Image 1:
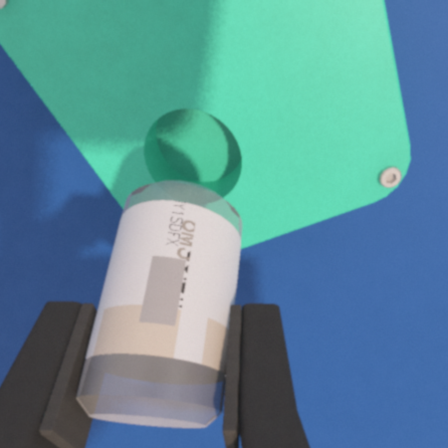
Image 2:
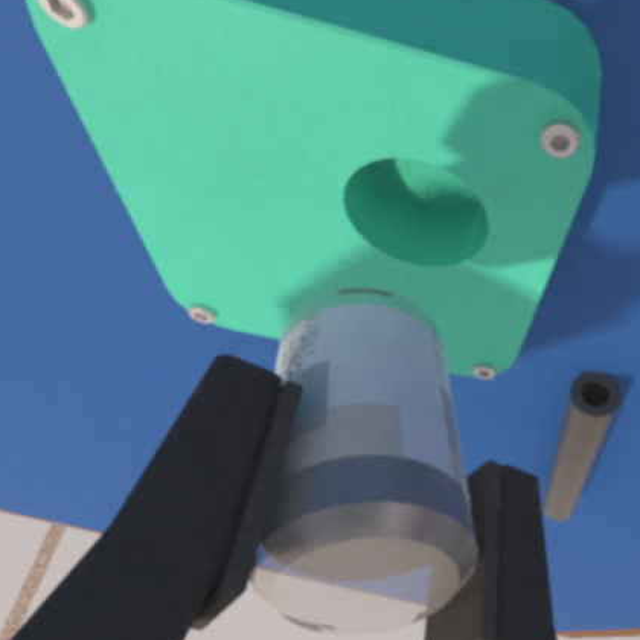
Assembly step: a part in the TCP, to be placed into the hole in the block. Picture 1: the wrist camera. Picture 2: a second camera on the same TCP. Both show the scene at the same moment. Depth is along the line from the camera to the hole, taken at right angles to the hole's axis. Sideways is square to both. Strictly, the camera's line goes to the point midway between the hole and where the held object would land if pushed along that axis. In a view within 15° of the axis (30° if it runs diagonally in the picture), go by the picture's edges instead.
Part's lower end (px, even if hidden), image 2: (364, 345)
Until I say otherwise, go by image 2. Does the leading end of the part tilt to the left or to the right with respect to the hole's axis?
Left
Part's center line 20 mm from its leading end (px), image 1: (167, 317)
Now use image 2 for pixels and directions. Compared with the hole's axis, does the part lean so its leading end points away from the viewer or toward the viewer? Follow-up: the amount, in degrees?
23.5 degrees away
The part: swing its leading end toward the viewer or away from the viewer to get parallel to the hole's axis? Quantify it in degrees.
23.5 degrees toward
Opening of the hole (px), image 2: (417, 218)
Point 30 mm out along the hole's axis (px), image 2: (373, 394)
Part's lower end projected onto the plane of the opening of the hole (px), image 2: (399, 212)
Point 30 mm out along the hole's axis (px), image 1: (166, 234)
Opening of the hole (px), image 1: (193, 160)
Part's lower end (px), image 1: (186, 210)
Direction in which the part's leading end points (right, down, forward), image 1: [0.07, -0.92, 0.39]
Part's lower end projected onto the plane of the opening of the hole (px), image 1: (204, 157)
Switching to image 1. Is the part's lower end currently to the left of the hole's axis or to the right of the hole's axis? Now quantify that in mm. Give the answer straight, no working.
1.9 mm right
